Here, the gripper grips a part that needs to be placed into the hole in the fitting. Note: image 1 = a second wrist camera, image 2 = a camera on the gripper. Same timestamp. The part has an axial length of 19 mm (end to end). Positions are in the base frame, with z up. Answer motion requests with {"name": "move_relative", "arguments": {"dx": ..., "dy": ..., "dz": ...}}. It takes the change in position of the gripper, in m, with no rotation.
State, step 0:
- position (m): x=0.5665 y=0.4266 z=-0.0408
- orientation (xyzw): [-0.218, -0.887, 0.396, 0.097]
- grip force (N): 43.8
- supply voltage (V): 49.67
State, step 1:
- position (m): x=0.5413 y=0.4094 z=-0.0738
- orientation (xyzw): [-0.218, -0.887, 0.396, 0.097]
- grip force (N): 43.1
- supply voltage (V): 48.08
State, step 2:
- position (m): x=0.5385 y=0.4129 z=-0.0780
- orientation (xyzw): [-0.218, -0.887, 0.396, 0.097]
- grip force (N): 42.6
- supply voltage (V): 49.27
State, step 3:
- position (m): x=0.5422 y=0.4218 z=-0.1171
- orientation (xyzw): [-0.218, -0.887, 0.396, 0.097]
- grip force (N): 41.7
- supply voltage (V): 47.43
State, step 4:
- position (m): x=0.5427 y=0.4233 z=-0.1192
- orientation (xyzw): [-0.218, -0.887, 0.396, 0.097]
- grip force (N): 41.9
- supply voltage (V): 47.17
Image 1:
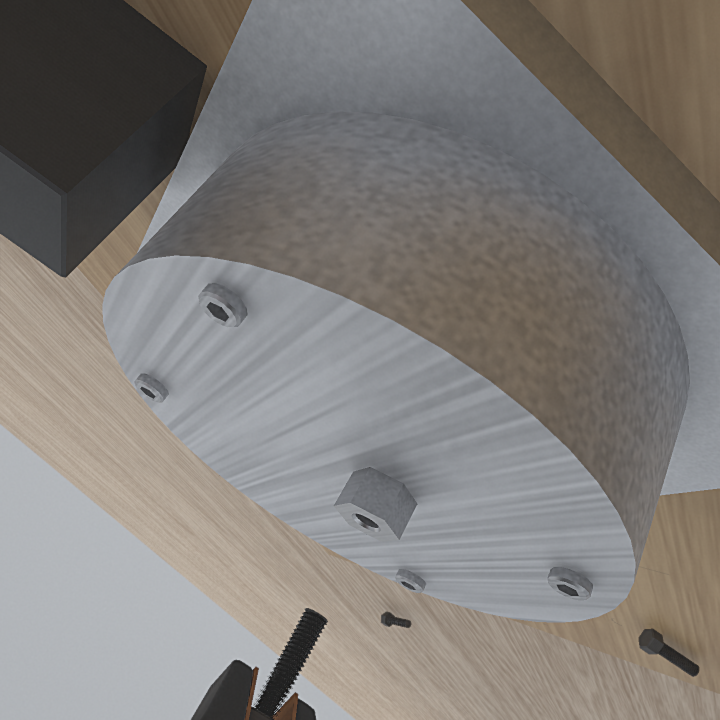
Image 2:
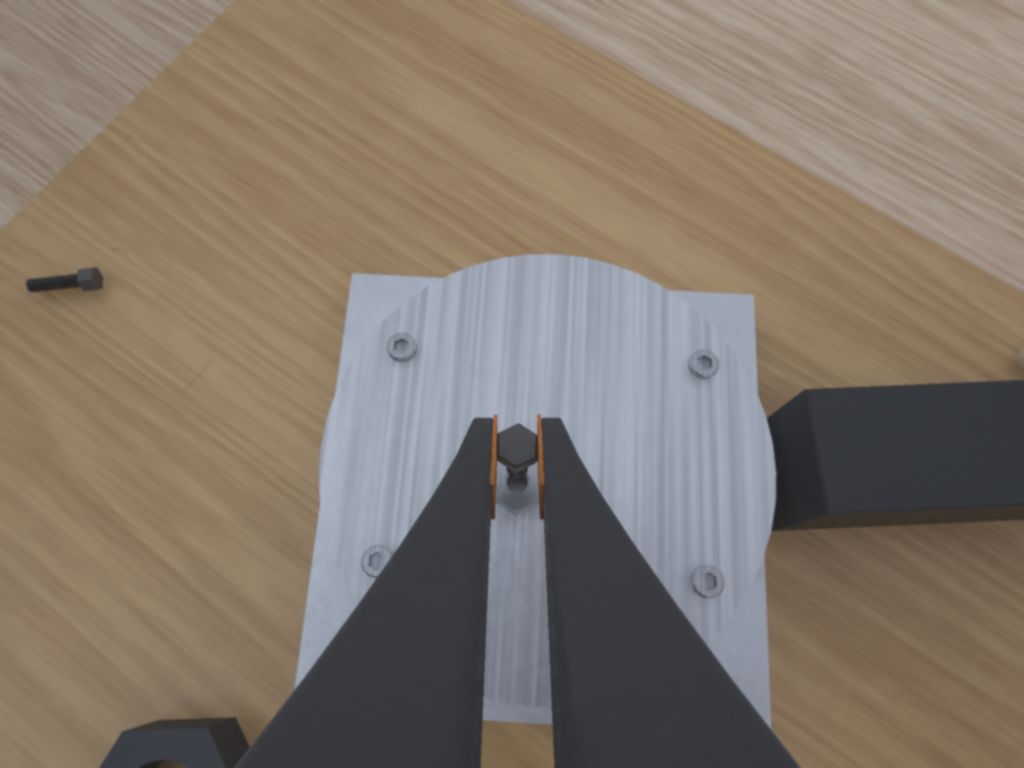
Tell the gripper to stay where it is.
{"name": "move_relative", "arguments": {"dx": 0.0000, "dy": 0.0000, "dz": 0.0000}}

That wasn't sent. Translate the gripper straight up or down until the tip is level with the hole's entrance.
{"name": "move_relative", "arguments": {"dx": 0.0000, "dy": 0.0000, "dz": -0.0157}}

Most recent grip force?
41.9 N
